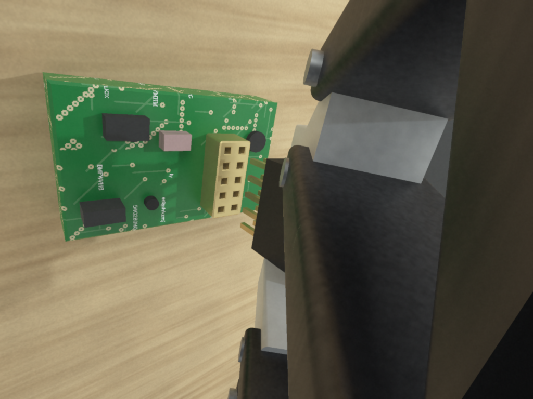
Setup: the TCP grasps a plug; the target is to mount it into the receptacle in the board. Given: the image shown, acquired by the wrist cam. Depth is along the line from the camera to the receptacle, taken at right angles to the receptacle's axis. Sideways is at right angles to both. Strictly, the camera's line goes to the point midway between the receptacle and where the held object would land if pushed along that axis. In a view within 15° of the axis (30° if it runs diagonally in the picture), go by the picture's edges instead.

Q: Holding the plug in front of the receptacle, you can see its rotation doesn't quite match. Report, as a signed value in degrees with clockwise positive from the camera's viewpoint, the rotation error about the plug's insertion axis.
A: +3 degrees

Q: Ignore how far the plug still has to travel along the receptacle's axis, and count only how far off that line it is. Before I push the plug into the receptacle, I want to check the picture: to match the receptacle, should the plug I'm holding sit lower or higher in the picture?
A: lower

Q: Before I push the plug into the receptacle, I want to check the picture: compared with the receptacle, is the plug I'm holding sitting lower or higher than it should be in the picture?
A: higher

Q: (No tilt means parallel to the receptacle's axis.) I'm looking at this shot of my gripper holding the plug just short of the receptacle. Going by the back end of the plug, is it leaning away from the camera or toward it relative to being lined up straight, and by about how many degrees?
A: Away from the camera, 2°

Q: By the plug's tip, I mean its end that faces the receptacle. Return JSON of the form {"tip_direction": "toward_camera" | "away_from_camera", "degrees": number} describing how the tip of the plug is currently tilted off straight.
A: {"tip_direction": "toward_camera", "degrees": 2}

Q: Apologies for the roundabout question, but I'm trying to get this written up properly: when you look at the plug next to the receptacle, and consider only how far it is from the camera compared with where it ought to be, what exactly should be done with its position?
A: Move it closer to the camera

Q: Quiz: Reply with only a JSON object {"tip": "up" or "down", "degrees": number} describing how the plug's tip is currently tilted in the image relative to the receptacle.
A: {"tip": "down", "degrees": 6}

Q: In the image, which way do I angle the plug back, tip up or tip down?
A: Tip up

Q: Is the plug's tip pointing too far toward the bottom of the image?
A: Yes
